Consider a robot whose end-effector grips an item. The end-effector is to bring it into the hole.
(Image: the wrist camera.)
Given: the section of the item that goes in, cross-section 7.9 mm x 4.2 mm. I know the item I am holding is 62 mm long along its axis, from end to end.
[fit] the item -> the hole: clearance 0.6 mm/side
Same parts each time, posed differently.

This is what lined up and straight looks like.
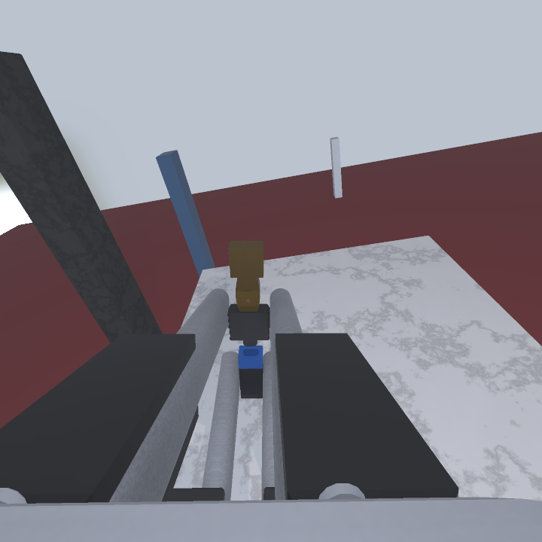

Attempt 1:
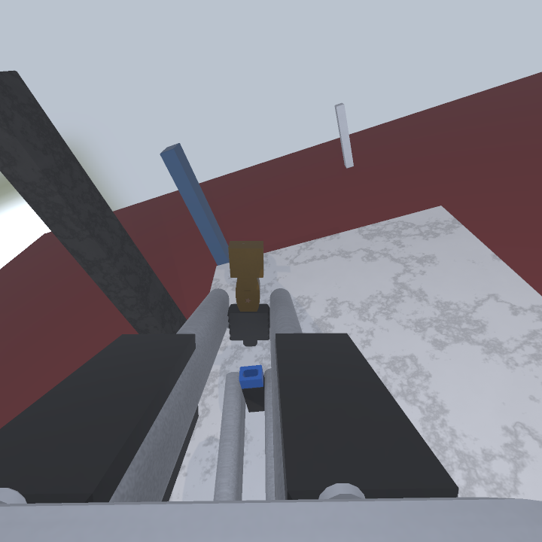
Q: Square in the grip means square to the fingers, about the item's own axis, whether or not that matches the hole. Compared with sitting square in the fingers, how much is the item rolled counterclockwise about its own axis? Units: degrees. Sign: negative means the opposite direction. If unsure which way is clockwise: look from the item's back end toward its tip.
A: 0

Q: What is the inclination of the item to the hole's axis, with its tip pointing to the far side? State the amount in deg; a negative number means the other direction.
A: -2

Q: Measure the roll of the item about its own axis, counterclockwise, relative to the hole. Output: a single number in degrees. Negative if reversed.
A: 0

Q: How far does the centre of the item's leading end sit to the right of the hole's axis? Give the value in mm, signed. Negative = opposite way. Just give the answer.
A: 4.0

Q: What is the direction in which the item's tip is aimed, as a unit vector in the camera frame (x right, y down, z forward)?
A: [-0.01, 0.86, 0.51]

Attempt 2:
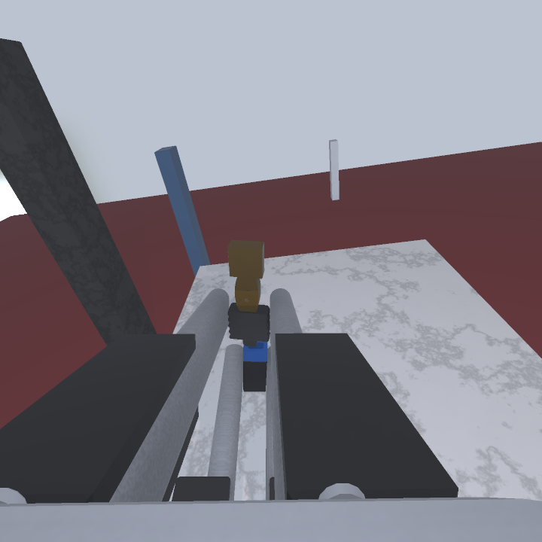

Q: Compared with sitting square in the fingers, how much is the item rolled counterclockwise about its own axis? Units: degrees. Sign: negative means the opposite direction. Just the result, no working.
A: -8

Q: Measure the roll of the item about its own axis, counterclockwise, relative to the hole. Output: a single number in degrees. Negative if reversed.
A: -8

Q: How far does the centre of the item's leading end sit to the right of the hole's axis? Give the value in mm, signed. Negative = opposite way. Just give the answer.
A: -3.0

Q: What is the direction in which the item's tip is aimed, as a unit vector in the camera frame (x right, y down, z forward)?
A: [-0.01, 0.86, 0.51]

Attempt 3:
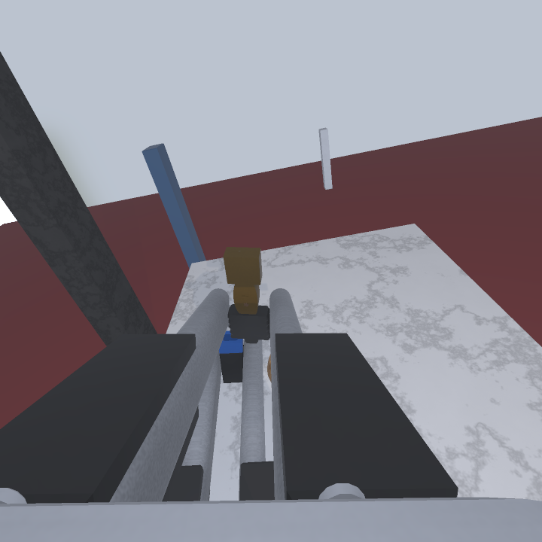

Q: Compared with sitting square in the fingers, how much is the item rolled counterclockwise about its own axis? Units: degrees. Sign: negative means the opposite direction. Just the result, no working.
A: -6

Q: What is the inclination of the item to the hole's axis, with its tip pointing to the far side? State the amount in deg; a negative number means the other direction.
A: 6

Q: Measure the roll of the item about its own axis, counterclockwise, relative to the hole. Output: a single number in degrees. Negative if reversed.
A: -8

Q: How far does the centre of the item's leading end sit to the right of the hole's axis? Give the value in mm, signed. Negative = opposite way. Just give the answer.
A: 11.9

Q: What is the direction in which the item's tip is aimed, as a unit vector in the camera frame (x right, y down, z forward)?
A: [0.03, 0.78, 0.63]

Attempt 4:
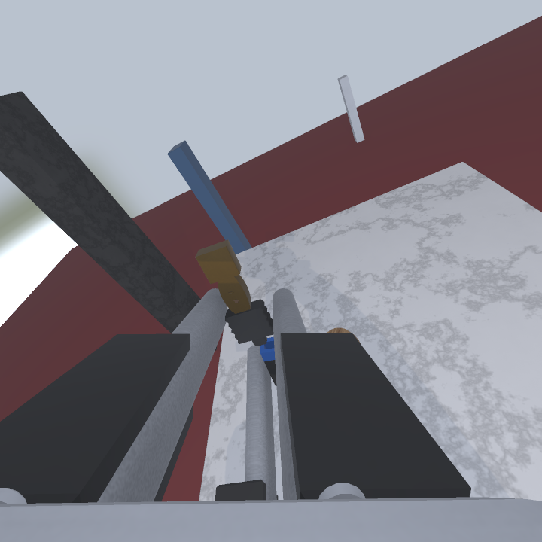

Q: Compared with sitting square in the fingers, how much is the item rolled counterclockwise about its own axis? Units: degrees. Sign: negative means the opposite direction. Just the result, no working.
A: -2

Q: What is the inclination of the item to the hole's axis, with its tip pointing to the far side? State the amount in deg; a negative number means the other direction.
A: -9

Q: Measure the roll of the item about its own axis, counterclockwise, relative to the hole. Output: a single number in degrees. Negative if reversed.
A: 0

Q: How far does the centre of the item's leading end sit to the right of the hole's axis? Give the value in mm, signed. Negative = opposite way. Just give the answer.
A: -4.9

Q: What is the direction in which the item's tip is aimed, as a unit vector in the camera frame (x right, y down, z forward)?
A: [0.35, 0.82, 0.45]

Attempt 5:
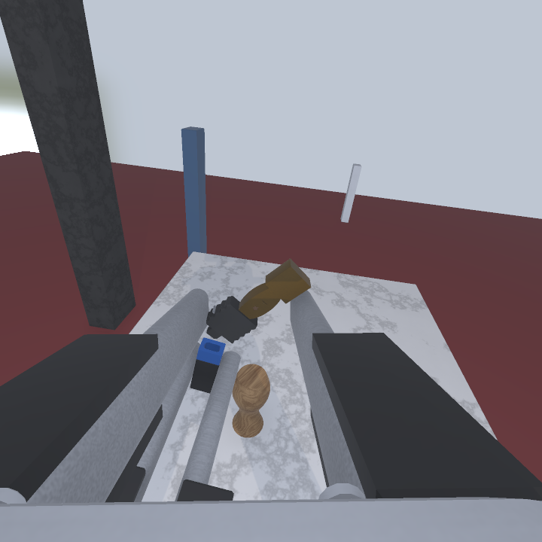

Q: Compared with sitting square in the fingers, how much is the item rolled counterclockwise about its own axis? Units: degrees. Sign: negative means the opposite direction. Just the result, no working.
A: -1

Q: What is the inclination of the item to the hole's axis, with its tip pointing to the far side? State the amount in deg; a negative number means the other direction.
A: 1

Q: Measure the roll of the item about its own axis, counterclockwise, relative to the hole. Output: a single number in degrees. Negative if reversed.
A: 7

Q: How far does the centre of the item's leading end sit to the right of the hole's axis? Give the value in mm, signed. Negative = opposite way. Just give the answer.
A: -2.4

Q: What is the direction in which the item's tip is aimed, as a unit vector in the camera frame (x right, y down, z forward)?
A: [-0.76, 0.55, 0.35]

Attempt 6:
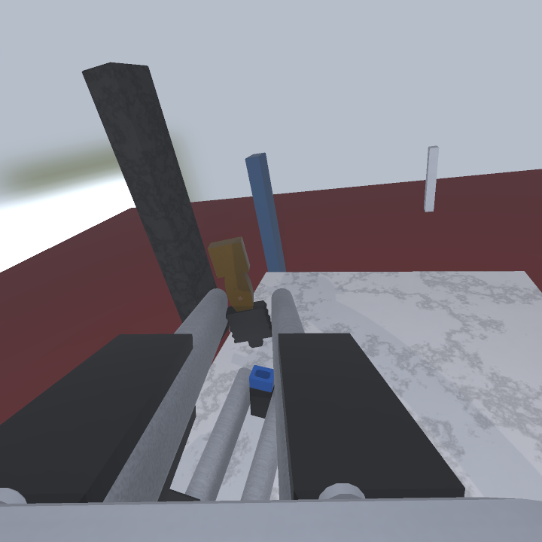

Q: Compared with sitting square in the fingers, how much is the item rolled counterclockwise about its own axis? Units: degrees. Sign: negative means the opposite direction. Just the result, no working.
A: -2

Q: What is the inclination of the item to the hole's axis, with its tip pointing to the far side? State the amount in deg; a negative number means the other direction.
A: -5

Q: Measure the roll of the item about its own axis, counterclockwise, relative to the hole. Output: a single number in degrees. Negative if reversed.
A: 15

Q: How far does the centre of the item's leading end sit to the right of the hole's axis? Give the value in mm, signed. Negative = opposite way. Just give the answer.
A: -3.0

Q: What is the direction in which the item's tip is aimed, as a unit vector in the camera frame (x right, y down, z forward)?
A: [0.22, 0.88, 0.43]

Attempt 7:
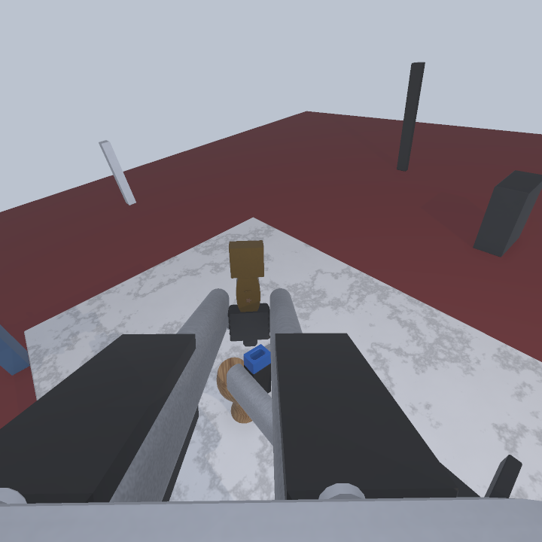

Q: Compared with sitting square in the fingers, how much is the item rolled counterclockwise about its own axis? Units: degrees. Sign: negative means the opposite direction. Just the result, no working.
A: 4

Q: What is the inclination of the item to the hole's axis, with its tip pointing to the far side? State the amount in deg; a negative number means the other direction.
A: 0

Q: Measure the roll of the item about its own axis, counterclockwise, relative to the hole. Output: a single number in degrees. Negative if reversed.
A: -36

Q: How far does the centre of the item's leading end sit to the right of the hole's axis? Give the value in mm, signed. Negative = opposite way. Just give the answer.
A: -3.8

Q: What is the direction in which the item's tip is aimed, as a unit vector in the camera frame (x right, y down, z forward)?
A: [-0.01, 0.86, 0.51]
